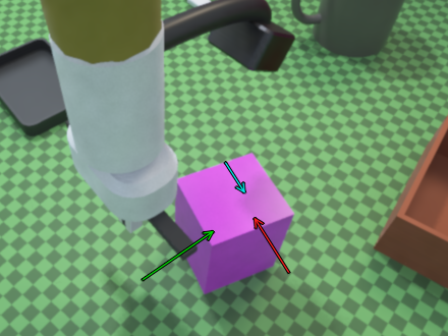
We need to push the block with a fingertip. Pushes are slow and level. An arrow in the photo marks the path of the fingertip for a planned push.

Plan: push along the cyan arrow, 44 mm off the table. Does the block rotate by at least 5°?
Yes.
